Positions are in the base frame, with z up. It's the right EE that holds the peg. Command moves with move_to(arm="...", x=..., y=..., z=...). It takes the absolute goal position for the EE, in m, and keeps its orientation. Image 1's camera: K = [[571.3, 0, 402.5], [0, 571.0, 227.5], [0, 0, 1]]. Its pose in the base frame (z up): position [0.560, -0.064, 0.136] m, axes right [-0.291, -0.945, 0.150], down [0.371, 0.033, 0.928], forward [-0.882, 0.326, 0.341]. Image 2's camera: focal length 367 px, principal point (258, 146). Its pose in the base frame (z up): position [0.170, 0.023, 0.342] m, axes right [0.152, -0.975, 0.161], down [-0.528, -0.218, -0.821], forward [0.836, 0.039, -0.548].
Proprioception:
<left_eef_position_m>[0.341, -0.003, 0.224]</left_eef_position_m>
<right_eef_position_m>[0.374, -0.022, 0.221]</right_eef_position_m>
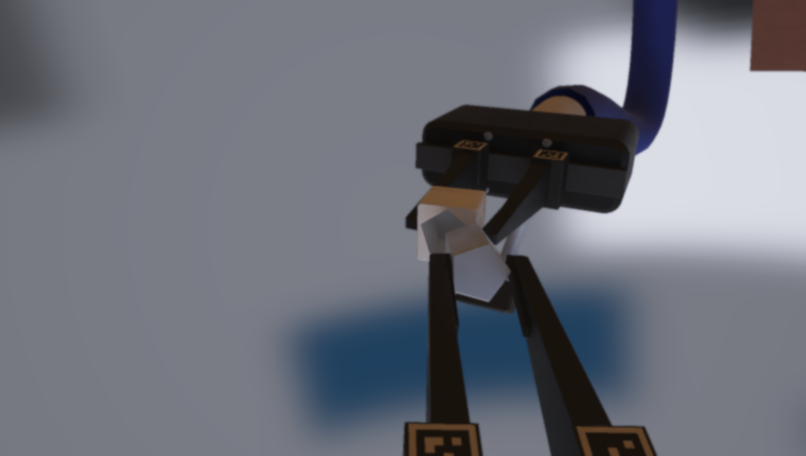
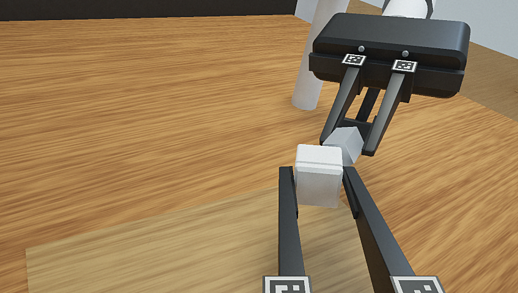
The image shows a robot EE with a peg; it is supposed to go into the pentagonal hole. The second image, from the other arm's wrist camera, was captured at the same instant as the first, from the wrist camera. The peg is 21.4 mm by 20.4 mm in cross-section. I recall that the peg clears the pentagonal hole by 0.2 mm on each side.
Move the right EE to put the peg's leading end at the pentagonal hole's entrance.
move_to(arm="right", x=0.370, y=-0.013, z=0.217)
